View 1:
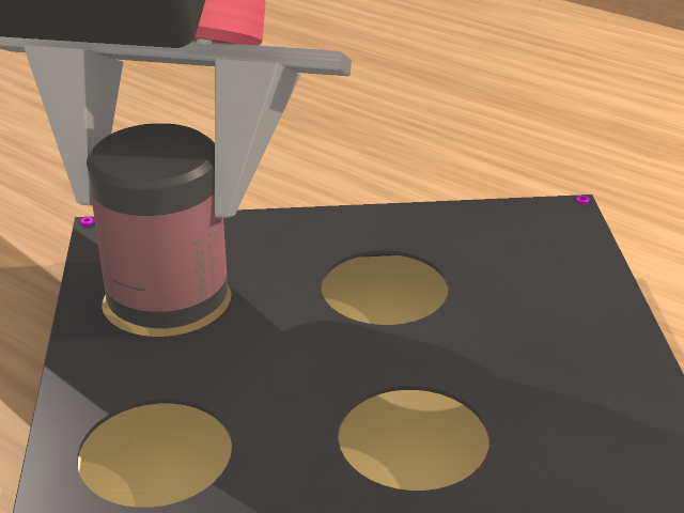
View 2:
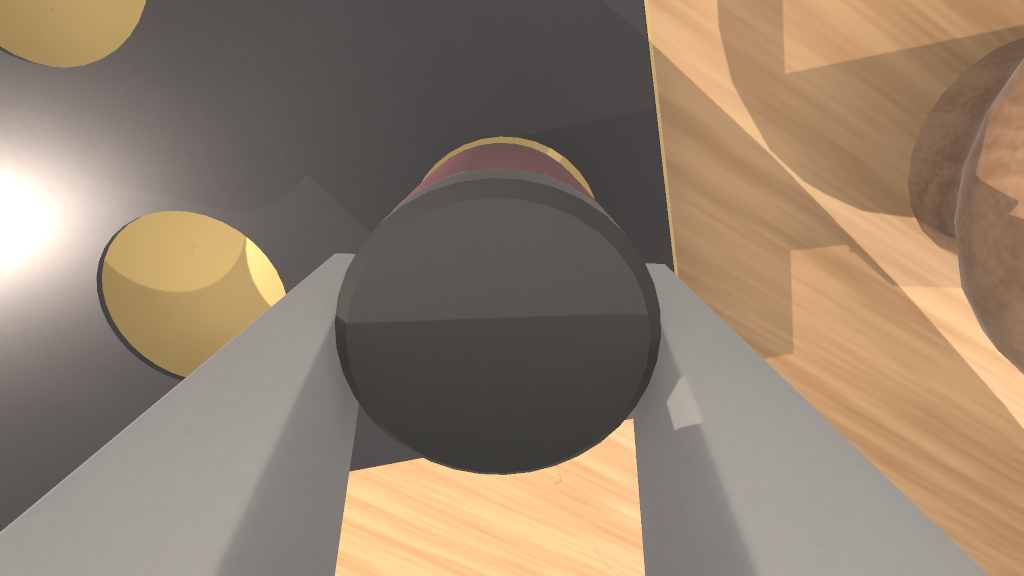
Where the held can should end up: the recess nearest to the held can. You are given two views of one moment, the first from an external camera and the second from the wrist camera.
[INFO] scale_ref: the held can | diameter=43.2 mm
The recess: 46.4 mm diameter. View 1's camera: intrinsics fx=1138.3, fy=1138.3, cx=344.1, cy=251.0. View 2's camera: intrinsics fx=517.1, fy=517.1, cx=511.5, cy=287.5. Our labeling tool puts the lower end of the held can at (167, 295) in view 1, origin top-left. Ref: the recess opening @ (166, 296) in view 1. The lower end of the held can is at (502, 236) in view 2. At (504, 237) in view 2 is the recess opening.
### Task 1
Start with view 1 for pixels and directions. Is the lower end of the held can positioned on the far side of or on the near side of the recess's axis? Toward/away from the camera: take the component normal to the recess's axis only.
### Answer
Near side
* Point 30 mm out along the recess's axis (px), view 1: (159, 226)
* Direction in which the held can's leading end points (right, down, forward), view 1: [0.00, 0.83, 0.56]
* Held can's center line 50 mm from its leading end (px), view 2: (499, 321)
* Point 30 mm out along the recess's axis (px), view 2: (504, 278)
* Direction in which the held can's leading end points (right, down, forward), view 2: [-0.01, -0.34, 0.94]
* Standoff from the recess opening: 1 mm
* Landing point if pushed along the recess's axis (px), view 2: (502, 235)
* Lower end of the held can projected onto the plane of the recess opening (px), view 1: (168, 297)

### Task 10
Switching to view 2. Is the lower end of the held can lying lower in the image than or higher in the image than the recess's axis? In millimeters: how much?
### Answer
Higher, 1 mm

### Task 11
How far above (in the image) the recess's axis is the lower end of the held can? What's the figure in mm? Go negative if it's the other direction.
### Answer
1
